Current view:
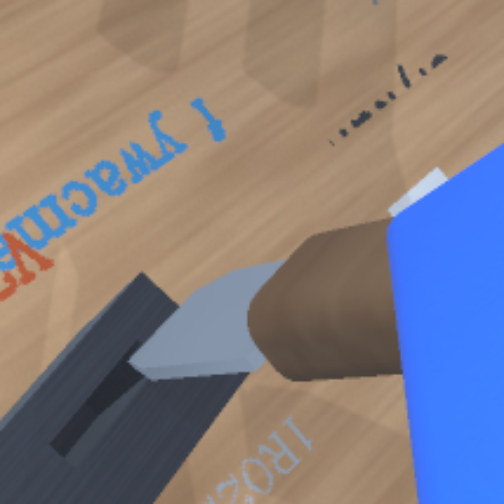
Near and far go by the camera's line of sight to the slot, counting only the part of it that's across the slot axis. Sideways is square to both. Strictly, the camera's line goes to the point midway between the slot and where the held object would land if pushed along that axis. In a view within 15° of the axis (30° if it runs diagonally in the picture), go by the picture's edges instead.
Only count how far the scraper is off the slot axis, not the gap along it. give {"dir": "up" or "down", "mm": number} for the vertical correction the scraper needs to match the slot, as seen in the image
{"dir": "down", "mm": 2.3}

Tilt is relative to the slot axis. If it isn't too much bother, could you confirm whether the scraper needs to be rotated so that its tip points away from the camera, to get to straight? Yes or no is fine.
No

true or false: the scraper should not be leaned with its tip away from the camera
true

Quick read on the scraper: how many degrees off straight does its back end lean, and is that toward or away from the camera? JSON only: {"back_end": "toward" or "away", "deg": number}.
{"back_end": "toward", "deg": 14}

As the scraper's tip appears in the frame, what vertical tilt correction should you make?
Tip tilted down

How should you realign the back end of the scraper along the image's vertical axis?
Tilt it up

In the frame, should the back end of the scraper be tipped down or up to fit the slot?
up

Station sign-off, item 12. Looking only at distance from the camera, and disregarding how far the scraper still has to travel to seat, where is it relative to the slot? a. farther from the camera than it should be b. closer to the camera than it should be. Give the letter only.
a
